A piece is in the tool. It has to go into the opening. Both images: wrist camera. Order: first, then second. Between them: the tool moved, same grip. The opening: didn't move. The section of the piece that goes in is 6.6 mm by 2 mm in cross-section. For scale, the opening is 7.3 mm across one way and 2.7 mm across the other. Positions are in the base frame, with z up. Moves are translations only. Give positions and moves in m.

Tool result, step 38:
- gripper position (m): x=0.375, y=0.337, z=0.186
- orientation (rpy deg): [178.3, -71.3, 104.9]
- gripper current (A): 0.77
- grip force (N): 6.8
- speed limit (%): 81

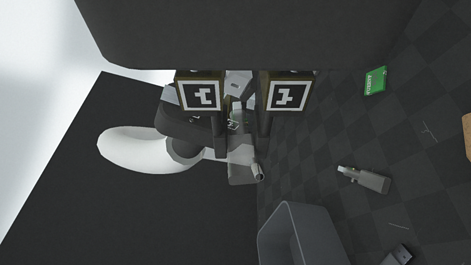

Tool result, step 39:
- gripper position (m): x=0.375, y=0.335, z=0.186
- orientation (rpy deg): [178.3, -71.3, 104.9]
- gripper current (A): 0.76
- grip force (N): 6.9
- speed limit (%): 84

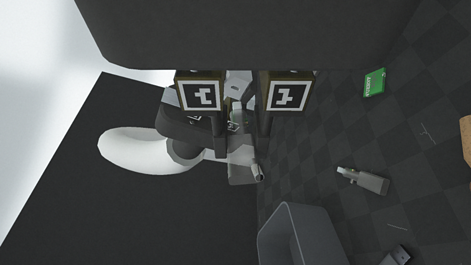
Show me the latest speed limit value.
84%
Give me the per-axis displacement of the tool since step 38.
x=0.000, y=-0.002, z=0.000
